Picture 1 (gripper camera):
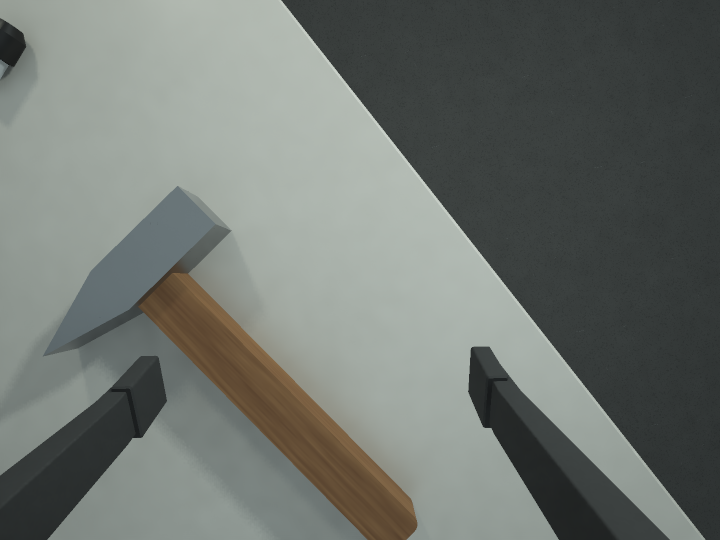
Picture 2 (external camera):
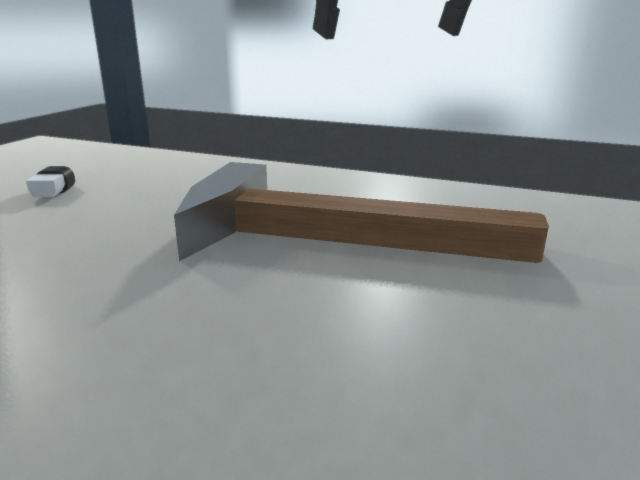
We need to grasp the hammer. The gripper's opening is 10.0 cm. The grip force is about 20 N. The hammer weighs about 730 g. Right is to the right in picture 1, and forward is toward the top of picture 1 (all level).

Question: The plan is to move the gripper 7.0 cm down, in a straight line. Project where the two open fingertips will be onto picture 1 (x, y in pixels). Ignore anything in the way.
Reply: [228, 347] and [432, 341]

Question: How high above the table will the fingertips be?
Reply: 5.6 cm

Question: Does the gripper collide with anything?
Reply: No
